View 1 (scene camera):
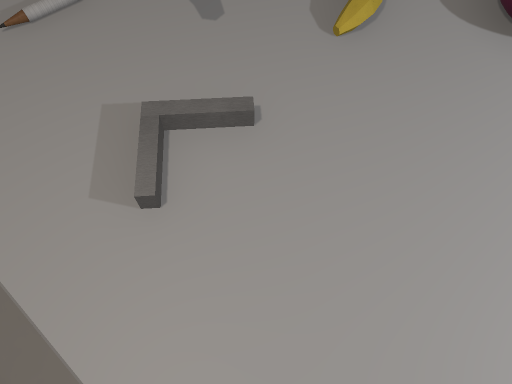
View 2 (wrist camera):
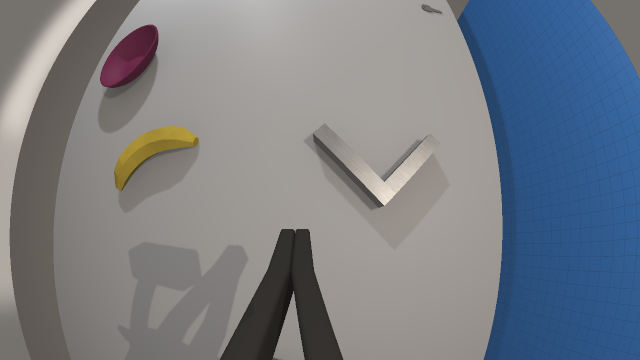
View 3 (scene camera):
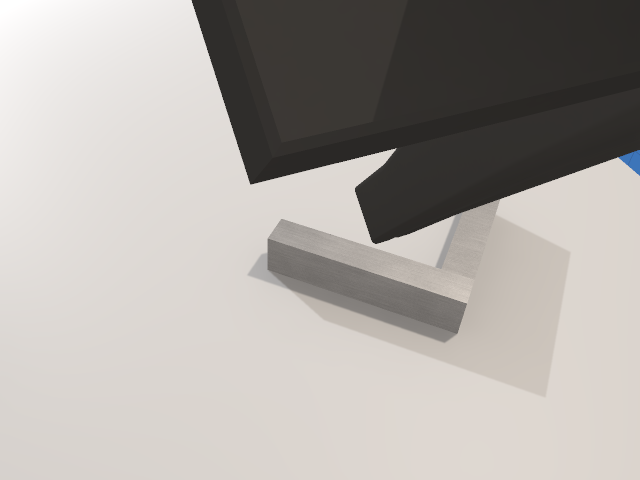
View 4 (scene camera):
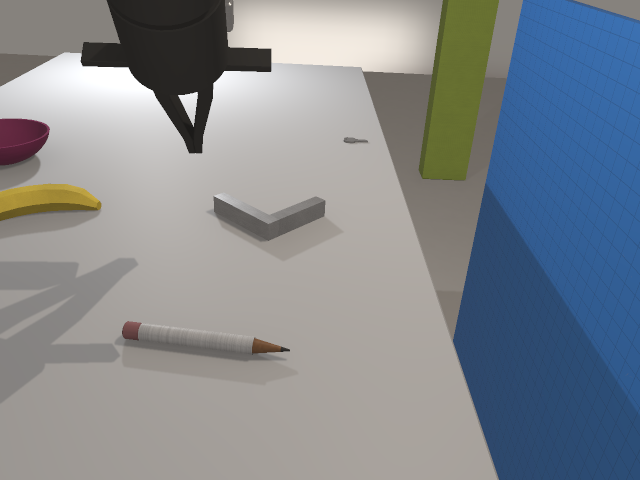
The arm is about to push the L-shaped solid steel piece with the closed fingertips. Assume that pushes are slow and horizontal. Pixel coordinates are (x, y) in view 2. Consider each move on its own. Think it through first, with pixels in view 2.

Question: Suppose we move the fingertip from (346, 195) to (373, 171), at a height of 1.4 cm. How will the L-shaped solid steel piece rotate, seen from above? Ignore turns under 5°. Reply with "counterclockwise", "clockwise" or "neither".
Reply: Center of mass: (379, 165)
Looking along the push, its line passes 0.1 cm right of the center of mass.
That leaves almost no lever to turn it.
Answer: neither

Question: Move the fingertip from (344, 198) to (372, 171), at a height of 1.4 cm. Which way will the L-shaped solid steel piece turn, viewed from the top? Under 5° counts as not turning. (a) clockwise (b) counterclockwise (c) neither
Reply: Center of mass: (379, 165)
The line of the push goes through the center of mass.
That leaves almost no lever to turn it.
Answer: c

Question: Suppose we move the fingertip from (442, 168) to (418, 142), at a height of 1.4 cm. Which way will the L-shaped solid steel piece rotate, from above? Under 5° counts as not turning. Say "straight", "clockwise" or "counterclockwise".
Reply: Center of mass: (379, 165)
Looking along the push, its line passes 4.5 cm right of the center of mass.
Pushing on the right turns it counterclockwise.
Answer: counterclockwise

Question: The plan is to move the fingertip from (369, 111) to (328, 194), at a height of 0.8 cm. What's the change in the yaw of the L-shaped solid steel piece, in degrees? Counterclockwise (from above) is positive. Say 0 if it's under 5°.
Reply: Center of mass: (379, 165)
Looking along the push, its line passes 3.1 cm right of the center of mass.
Pushing on the right turns it counterclockwise.
Answer: 51

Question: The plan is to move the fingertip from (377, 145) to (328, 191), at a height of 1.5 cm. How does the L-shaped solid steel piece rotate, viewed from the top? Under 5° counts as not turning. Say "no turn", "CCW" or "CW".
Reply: Center of mass: (379, 165)
Looking along the push, its line passes 1.4 cm right of the center of mass.
Pushing on the right turns it counterclockwise.
Answer: CCW

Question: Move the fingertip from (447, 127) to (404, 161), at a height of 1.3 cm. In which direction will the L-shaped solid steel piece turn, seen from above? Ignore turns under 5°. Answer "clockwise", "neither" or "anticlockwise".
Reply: Center of mass: (379, 165)
Looking along the push, its line passes 1.1 cm left of the center of mass.
Pushing on the left turns it clockwise.
Answer: clockwise
